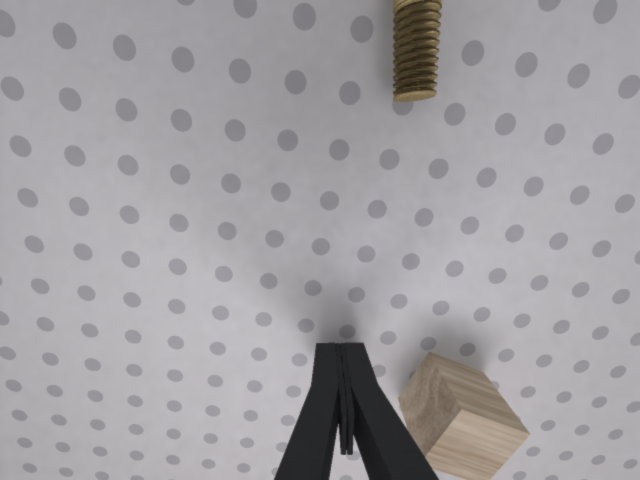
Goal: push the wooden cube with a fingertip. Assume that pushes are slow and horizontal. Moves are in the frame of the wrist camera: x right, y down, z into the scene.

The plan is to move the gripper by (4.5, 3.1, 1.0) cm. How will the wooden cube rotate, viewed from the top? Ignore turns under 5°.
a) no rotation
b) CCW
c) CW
b
